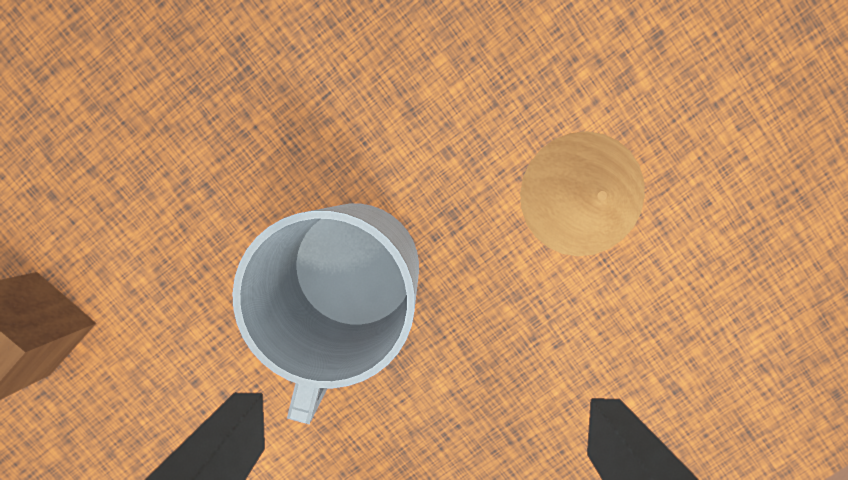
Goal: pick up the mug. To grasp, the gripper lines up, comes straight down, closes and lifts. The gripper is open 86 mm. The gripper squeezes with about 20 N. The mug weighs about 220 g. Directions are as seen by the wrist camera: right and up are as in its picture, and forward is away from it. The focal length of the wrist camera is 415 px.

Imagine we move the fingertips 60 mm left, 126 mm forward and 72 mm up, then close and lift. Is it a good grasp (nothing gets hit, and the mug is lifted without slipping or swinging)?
No.

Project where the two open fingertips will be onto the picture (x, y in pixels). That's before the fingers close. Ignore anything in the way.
[243, 198] and [394, 200]

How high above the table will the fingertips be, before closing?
33 mm

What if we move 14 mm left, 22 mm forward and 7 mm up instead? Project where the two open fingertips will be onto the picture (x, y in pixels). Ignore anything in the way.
[246, 371] and [517, 375]

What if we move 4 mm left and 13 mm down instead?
[247, 470] and [571, 476]

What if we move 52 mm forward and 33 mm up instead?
[314, 278] and [534, 281]

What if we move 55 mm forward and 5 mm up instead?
[317, 349] and [533, 353]

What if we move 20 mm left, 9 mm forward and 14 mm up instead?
[205, 358] and [505, 362]

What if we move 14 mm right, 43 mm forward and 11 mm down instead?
[346, 400] and [580, 403]

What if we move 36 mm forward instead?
[303, 377] and [547, 380]
